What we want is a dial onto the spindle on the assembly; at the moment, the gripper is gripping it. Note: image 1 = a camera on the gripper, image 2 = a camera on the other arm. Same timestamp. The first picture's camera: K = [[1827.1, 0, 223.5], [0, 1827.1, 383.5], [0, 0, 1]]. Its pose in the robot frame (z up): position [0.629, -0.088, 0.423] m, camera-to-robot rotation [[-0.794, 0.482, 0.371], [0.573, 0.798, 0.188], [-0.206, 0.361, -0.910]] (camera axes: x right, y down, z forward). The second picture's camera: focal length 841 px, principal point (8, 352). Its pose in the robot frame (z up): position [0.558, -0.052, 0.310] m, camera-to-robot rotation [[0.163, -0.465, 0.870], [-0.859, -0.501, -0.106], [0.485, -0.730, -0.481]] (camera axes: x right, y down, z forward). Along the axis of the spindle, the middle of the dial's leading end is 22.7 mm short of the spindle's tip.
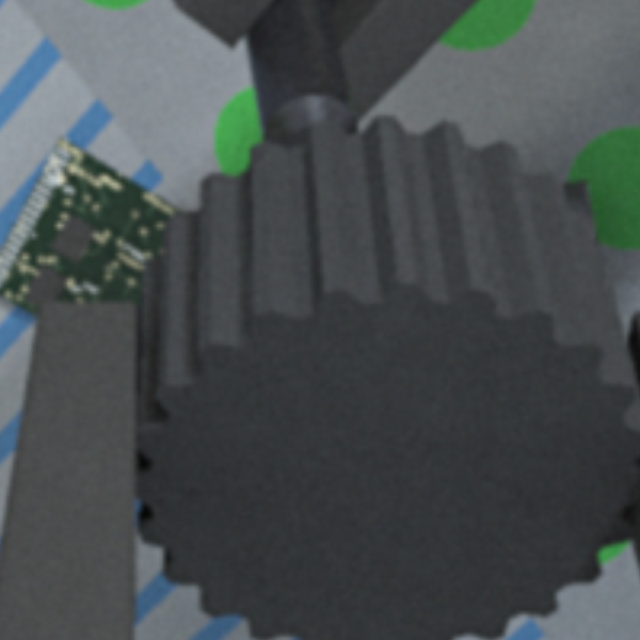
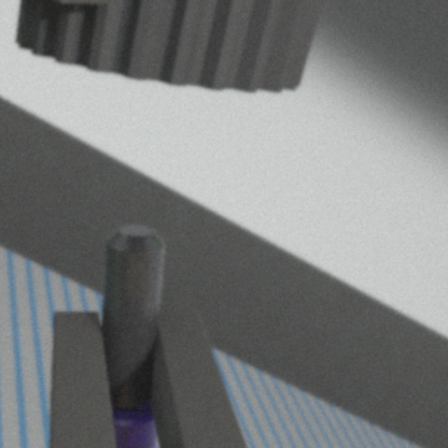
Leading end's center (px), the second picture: (155, 61)
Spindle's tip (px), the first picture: (313, 147)
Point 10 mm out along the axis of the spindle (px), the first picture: (329, 225)
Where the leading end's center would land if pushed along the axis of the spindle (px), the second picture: (141, 236)
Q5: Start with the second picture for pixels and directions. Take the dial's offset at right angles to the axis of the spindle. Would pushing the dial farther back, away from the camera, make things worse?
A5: No
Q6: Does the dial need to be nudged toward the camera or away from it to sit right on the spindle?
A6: Away from it
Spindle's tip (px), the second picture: (136, 230)
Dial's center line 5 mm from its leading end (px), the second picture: (163, 18)
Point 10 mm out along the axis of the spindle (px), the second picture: (141, 158)
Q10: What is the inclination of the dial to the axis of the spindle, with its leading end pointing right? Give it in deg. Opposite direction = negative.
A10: -7
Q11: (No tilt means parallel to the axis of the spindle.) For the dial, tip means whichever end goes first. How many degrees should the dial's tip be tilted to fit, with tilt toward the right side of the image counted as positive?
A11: 7°
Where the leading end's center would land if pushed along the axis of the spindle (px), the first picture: (330, 126)
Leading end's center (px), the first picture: (371, 313)
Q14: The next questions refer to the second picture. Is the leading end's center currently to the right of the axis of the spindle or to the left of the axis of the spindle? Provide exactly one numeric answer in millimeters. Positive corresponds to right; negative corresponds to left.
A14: 1
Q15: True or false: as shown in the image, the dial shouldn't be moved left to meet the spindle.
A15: False
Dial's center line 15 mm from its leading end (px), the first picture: (385, 450)
